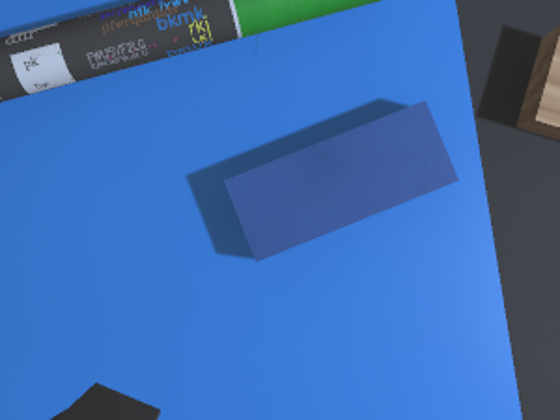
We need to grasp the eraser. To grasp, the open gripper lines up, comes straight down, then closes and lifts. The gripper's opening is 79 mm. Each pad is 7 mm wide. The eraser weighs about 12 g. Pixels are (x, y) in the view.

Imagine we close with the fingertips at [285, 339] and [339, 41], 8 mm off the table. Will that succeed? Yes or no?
Yes
